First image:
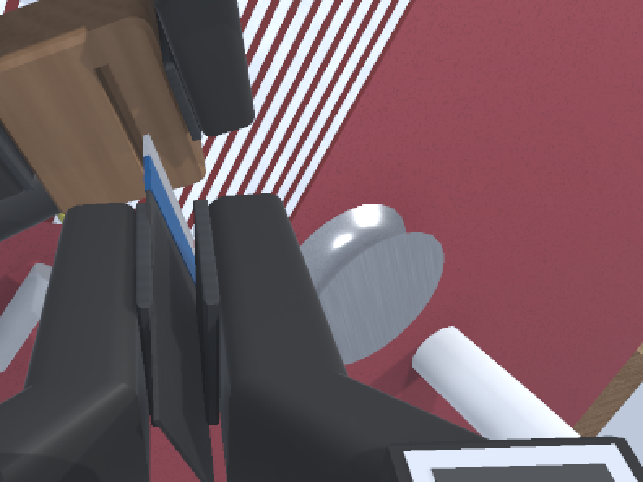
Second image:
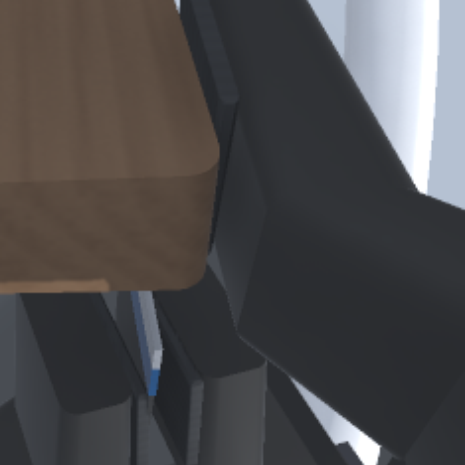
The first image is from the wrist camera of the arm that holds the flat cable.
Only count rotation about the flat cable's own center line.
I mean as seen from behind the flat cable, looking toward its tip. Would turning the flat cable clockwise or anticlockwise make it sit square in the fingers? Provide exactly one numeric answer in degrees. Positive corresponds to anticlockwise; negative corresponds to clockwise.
-14
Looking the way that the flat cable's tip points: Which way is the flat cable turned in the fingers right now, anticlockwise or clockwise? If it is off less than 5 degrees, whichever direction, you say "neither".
Anticlockwise
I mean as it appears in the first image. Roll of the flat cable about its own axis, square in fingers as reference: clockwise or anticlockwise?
Anticlockwise
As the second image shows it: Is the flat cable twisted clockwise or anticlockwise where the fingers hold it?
Clockwise
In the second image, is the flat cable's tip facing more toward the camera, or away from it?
Toward
